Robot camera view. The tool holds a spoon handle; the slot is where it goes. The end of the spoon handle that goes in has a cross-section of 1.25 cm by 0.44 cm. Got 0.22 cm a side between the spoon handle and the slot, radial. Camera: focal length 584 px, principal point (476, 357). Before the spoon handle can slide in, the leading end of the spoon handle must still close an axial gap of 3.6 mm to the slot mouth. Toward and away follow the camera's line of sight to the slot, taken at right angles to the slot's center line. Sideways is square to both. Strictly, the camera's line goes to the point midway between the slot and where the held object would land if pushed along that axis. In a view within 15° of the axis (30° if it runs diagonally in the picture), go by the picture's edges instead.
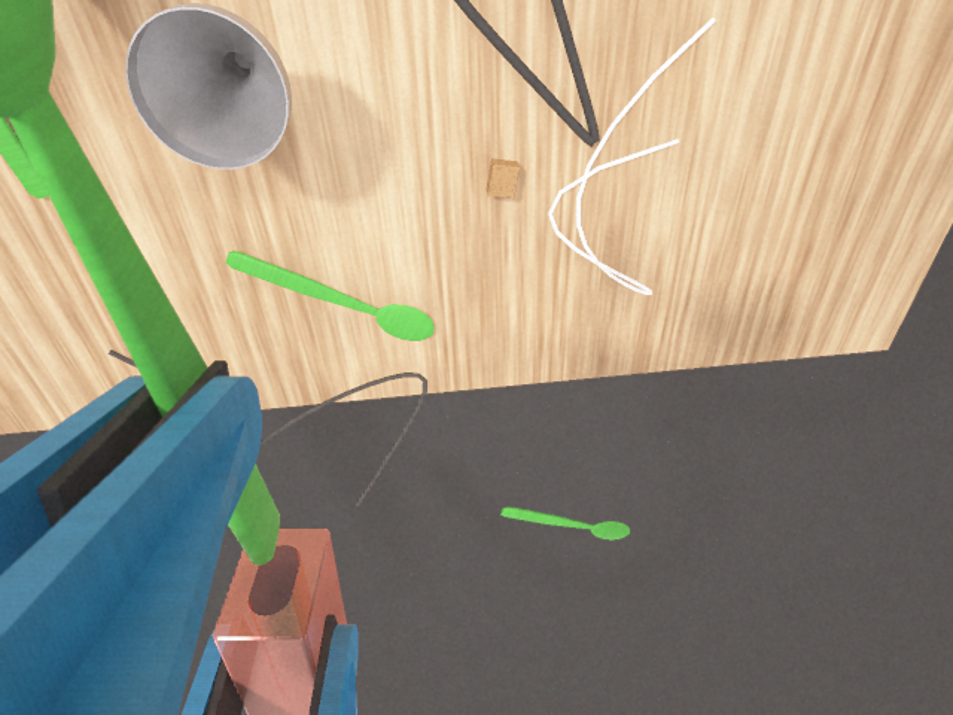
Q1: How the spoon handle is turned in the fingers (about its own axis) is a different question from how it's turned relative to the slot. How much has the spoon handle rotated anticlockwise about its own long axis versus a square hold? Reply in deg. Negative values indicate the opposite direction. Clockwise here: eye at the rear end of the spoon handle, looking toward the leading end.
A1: 0
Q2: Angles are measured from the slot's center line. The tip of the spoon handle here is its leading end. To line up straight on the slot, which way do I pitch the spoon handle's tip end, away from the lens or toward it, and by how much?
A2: Toward the lens, 10°
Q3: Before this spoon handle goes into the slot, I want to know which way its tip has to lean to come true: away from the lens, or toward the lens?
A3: Toward the lens
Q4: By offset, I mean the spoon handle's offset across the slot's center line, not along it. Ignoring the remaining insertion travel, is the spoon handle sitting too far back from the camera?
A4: Yes.
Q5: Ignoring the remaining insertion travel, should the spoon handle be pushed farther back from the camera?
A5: No.
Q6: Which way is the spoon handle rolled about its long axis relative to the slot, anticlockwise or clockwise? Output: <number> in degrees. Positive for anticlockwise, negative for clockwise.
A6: 0
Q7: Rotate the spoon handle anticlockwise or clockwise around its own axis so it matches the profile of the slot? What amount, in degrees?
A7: 0°
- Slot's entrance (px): (275, 578)
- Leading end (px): (270, 545)
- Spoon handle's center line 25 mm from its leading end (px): (238, 487)
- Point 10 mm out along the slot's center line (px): (267, 549)
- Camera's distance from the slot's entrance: 14.1 cm
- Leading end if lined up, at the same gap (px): (272, 568)
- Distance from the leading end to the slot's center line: 6.2 mm
